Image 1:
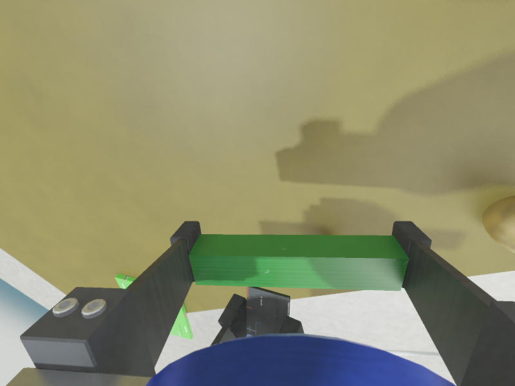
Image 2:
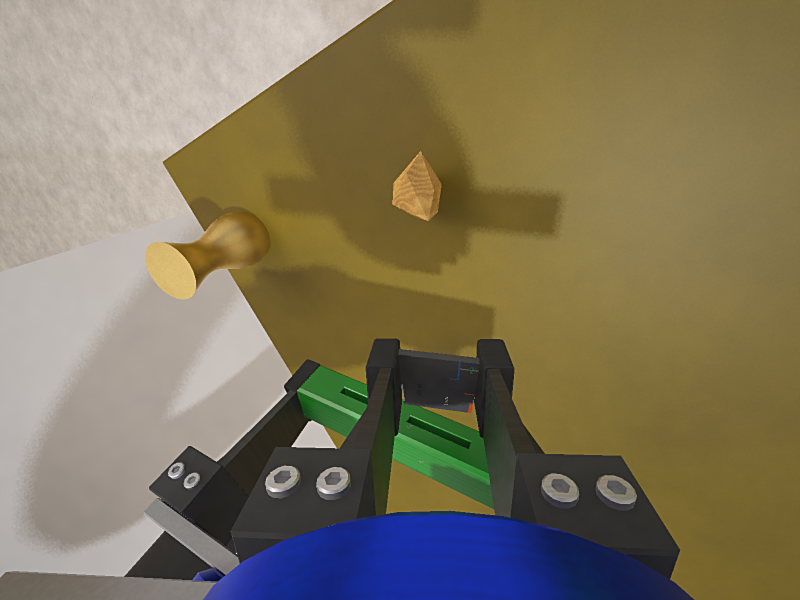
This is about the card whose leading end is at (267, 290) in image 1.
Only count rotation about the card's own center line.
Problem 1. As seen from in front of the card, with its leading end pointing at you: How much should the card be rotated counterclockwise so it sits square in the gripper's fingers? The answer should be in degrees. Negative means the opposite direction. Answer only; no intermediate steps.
-7
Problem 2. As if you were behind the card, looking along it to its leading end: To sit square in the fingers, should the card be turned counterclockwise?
Yes
